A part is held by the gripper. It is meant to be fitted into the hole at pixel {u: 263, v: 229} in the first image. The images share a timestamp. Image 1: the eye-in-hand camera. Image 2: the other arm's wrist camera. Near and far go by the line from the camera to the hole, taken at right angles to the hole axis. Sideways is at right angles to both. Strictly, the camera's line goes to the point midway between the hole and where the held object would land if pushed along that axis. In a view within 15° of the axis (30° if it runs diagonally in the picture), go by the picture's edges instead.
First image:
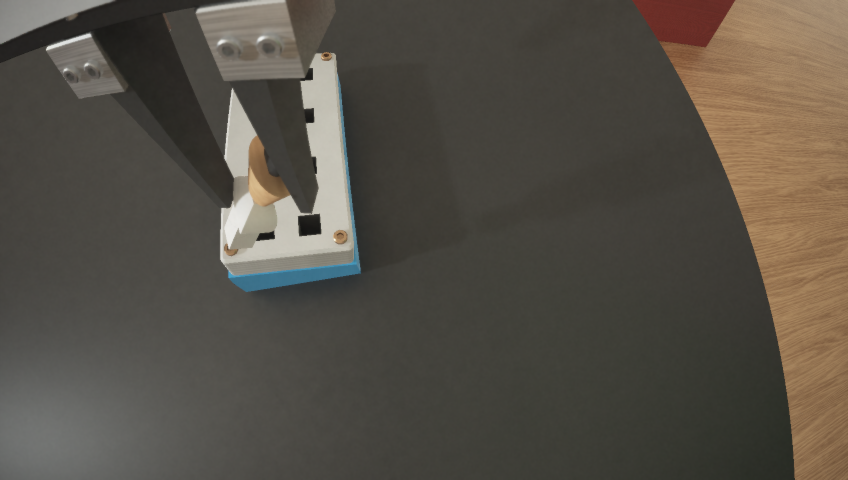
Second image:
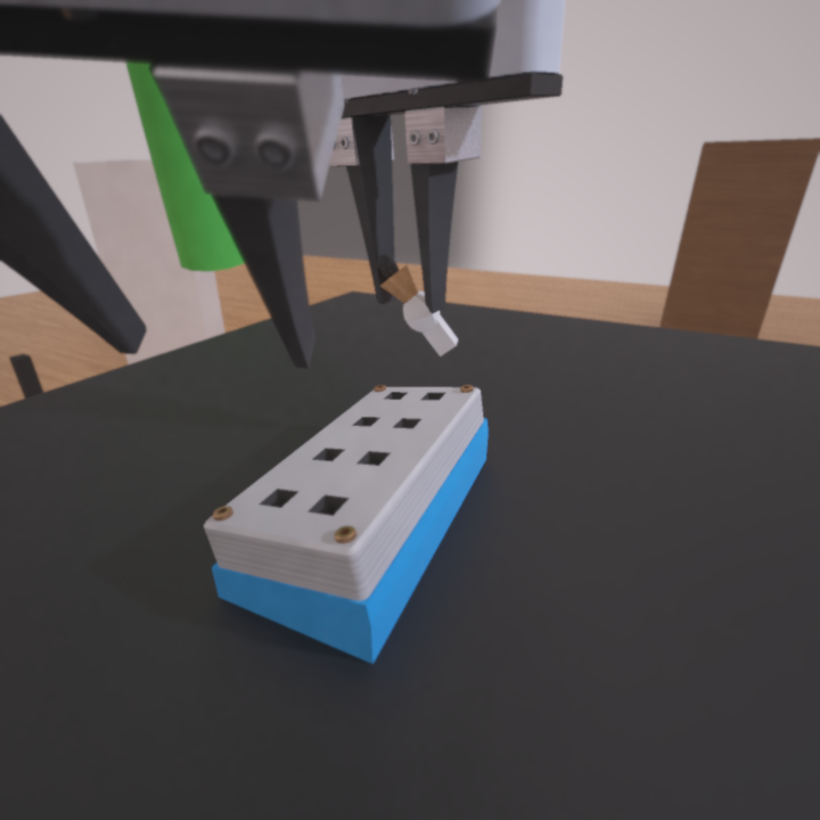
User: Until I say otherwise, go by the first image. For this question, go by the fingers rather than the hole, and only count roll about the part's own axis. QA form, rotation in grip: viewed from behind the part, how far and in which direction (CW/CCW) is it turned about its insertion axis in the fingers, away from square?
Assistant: 34.6° CCW

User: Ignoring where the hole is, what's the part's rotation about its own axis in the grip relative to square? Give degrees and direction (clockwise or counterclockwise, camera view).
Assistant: 34.6° counterclockwise

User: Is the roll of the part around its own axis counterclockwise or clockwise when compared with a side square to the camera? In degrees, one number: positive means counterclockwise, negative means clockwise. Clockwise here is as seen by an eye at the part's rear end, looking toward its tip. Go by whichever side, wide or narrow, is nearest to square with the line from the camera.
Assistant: 32.5

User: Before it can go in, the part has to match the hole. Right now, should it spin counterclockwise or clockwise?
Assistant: clockwise

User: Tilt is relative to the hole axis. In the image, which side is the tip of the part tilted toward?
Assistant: Left

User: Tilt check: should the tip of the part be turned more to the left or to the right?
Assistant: right

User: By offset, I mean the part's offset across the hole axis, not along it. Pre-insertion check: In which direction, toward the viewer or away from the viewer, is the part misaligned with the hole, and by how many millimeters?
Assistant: Toward the viewer, 8.3 mm

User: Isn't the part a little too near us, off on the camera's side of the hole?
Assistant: Yes
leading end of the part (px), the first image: (237, 238)
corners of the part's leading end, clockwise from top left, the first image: (224, 229), (246, 227), (251, 247), (229, 249)
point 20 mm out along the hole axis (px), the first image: (253, 207)
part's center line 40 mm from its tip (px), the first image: (270, 169)
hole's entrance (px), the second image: (433, 396)
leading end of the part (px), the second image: (449, 348)
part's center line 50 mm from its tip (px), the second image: (384, 261)
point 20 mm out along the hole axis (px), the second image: (427, 356)
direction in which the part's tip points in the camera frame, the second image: [0.61, 0.76, 0.22]
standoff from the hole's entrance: 19.9 mm
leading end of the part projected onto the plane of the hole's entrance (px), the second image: (454, 387)
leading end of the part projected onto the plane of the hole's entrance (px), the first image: (249, 257)
